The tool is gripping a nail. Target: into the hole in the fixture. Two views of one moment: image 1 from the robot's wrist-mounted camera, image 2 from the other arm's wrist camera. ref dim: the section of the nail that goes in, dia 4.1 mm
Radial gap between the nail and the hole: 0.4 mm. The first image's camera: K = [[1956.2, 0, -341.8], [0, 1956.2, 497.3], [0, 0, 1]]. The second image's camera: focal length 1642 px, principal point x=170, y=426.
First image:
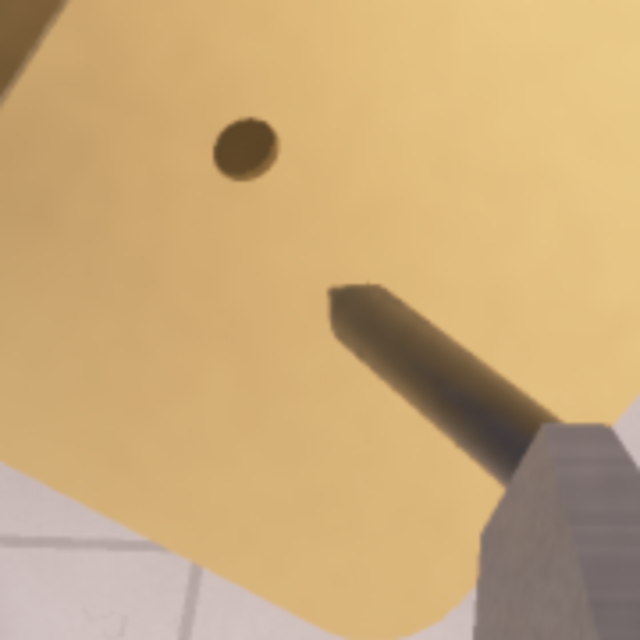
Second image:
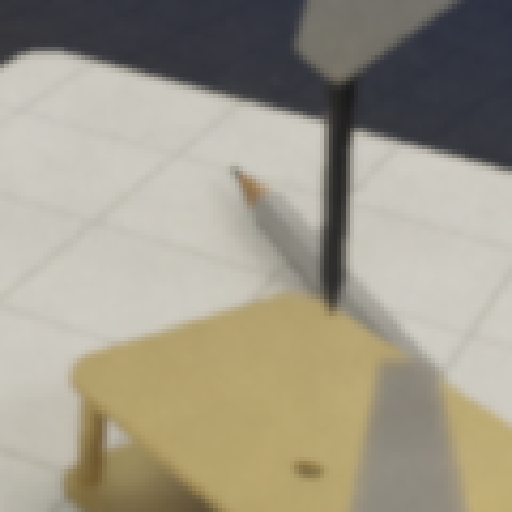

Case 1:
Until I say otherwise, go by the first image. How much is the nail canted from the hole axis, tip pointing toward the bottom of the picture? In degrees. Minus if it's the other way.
7
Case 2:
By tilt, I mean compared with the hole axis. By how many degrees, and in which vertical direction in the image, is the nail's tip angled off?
7° down
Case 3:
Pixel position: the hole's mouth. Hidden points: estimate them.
x=246, y=149
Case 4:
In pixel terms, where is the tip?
x=332, y=290
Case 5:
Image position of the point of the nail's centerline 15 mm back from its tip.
x=417, y=360
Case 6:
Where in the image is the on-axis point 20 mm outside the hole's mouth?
x=319, y=240
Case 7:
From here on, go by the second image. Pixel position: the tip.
x=331, y=315
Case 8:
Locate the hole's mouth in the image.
x=308, y=469
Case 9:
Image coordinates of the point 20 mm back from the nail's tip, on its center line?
x=336, y=189
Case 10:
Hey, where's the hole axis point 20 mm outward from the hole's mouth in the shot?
x=326, y=362
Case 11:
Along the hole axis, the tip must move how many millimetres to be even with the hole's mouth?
29.0 mm
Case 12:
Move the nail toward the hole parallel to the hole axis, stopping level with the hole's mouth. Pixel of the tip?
x=305, y=474
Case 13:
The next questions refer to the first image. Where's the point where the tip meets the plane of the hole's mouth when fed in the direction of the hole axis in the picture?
x=223, y=150
